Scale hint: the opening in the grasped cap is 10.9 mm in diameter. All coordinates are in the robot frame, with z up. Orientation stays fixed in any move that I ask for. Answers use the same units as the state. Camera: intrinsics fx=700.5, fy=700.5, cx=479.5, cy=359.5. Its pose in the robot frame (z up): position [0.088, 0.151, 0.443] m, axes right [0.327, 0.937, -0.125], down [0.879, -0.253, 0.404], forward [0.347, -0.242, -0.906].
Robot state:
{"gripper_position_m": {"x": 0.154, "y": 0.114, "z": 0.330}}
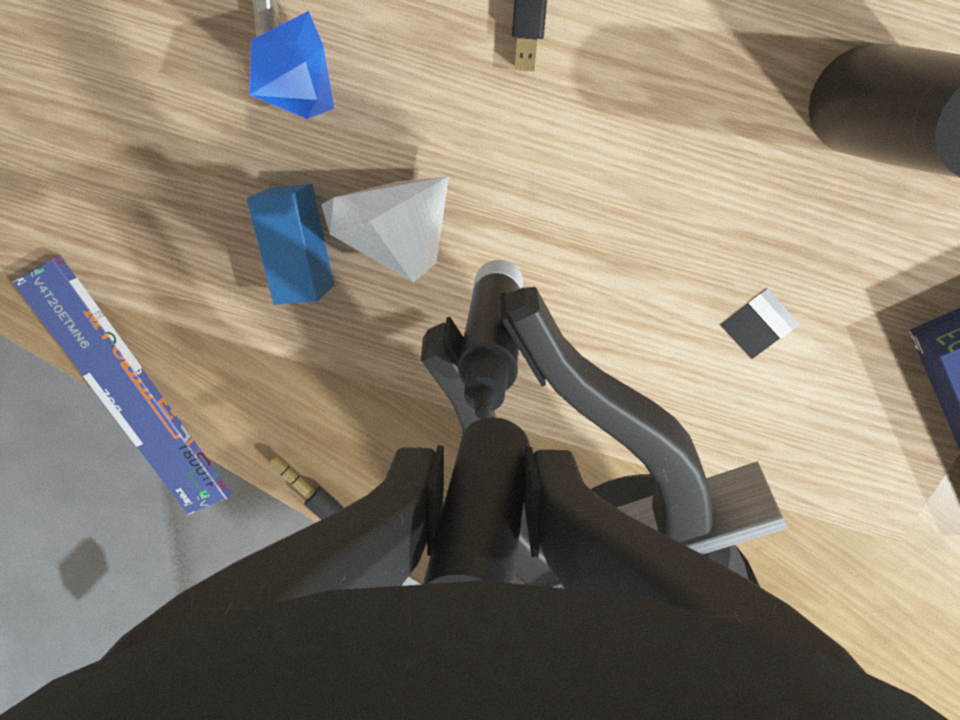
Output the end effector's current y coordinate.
0.114

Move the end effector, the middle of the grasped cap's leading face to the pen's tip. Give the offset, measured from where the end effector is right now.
{"x": -0.004, "y": -0.002, "z": -0.007}
